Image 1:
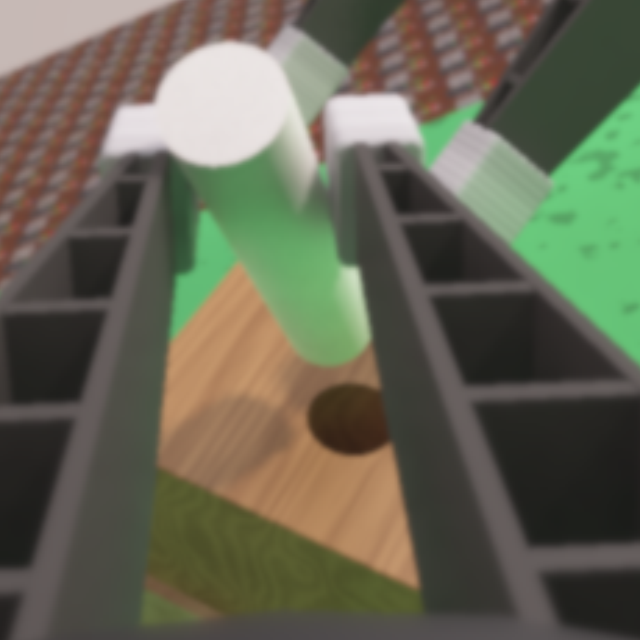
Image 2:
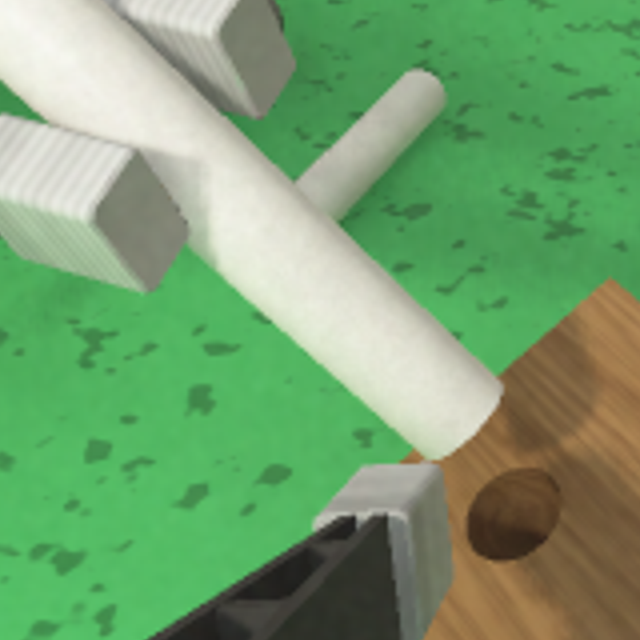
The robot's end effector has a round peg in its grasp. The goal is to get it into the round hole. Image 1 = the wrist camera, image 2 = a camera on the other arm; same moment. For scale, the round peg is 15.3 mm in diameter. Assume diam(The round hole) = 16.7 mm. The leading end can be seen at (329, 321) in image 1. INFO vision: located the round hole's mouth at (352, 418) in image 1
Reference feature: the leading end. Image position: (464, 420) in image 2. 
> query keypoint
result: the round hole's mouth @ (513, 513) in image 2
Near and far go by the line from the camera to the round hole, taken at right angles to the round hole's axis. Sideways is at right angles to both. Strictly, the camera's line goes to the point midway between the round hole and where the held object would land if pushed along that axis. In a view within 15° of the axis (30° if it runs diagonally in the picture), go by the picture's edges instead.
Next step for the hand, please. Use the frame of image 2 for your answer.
Swing the round peg's tail end 4 degrees to the right and 28 degrees nearer to the camera, pivoting on its leading end. Shift the round peg 4 mm to the left. Then guide it straight in.
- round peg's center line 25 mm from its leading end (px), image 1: (304, 272)
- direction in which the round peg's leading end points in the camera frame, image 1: [0.21, 0.50, 0.84]
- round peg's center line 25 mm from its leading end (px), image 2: (333, 299)
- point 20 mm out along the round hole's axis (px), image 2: (452, 451)
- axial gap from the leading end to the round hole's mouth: 23 mm
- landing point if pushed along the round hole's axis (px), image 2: (532, 493)
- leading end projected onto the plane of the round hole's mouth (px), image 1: (329, 411)
